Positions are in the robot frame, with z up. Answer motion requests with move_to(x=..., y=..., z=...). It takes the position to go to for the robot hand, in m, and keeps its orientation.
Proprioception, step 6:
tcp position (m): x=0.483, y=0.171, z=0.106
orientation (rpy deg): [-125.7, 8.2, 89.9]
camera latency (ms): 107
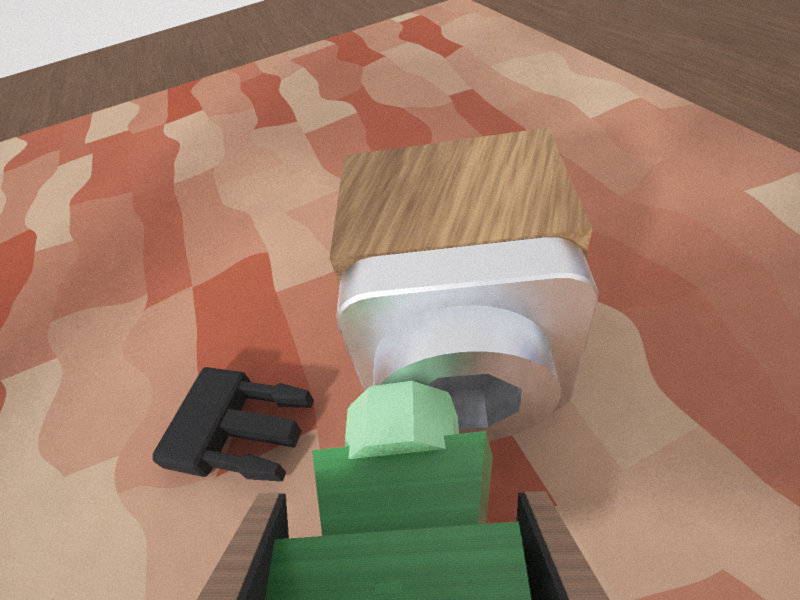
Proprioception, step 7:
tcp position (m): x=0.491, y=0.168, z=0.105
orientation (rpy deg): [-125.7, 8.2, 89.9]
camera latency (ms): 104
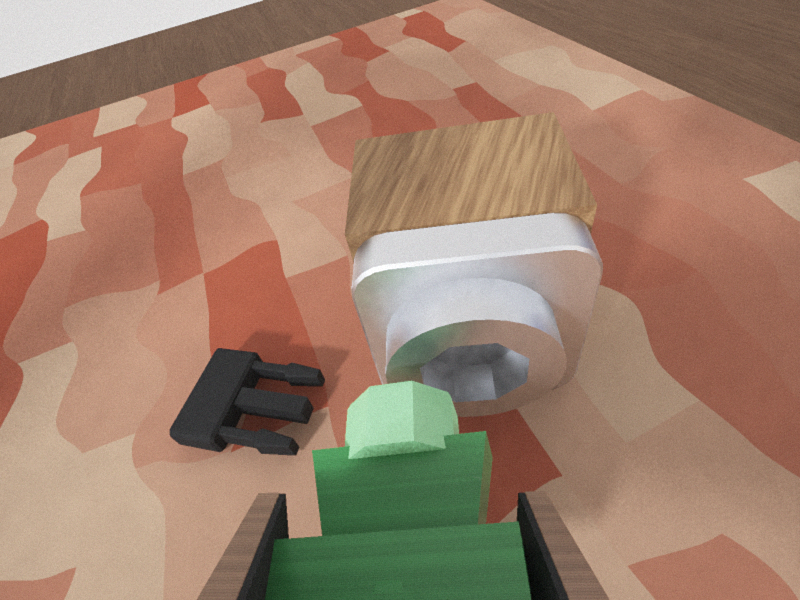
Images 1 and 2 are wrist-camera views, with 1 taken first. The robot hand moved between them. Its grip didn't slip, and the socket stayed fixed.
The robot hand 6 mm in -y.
move_to(x=0.491, y=0.162, z=0.105)
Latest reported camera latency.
104 ms
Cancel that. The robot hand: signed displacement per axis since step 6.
x=0.008, y=-0.003, z=-0.001
